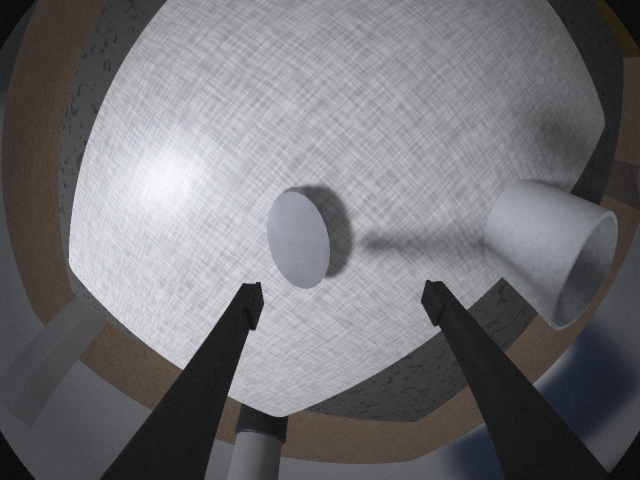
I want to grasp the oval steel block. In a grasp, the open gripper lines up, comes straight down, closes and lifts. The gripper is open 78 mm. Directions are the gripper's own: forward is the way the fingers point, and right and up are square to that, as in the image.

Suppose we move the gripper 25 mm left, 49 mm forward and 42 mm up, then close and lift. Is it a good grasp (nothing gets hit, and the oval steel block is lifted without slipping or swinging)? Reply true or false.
false

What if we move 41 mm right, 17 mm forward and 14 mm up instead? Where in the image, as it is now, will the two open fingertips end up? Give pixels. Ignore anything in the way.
(348, 251) and (476, 249)

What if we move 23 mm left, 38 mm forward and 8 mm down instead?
(243, 267) and (365, 268)

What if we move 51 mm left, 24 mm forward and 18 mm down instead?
(201, 289) and (320, 294)
